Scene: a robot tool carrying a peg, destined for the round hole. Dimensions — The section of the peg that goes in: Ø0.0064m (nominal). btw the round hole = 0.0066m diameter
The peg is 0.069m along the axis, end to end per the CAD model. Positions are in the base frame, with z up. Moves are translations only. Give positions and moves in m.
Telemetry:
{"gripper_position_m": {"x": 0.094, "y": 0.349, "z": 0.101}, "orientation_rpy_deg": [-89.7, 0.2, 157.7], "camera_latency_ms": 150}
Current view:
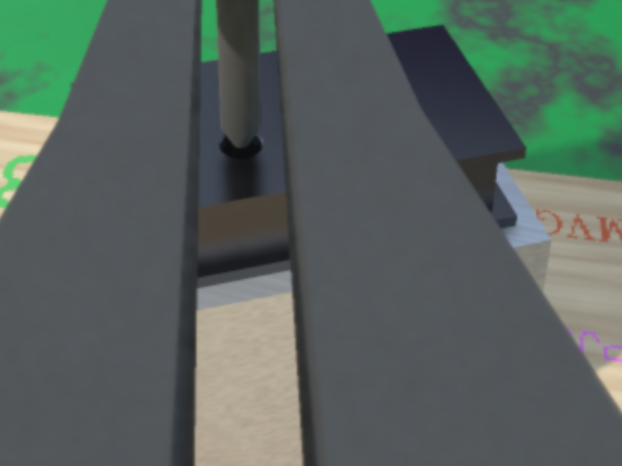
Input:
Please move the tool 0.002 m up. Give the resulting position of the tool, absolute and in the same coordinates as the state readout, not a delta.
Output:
{"x": 0.094, "y": 0.349, "z": 0.103}

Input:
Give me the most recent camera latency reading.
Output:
150 ms

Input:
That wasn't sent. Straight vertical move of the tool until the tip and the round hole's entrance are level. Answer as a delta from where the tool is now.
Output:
{"x": 0.000, "y": 0.000, "z": 0.000}
